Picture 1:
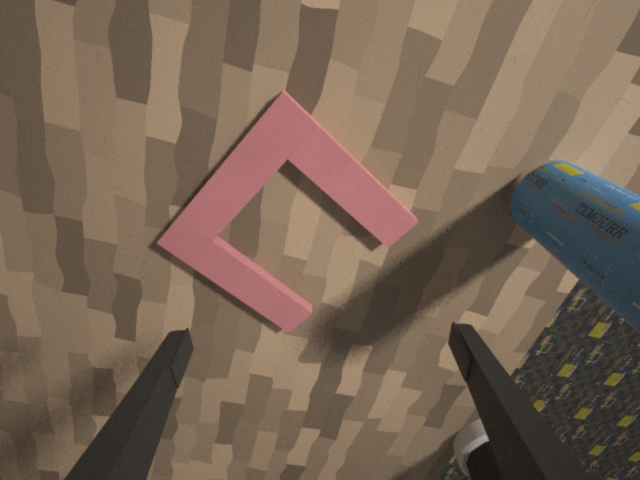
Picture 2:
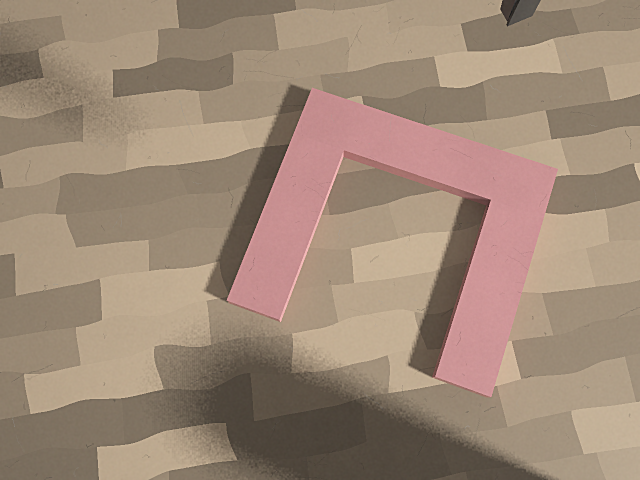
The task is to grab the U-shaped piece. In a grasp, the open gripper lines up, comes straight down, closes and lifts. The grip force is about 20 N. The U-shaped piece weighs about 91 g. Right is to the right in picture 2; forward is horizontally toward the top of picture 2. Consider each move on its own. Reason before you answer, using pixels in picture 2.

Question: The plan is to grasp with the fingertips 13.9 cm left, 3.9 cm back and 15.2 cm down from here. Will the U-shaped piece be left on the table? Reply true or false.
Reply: Open fingertips: [182, 247] and [243, 396]
Their height above the table: 0.5 cm
Way in: clear.
Between the pads: nothing. They close 0.6 cm to the side of it.
Answer: true

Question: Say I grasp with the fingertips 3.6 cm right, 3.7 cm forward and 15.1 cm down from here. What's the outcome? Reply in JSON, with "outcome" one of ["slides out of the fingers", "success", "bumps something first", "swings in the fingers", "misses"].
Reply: Open fingertips: [502, 115] and [577, 249]
Their height above the table: 0.5 cm
Way in: clear.
The fingers overlap it by 0.5 cm from their tips.
They meet a corner or a slope.
That's too steep for friction to hold.
Answer: {"outcome": "slides out of the fingers"}

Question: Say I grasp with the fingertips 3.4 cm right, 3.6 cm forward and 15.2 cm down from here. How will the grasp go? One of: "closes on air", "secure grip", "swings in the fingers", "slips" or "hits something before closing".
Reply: Open fingertips: [497, 118] and [572, 252]
Their height above the table: 0.4 cm
Way in: clear.
The fingers overlap it by 0.6 cm from their tips.
They meet a corner or a slope.
That's too steep for friction to hold.
Answer: slips
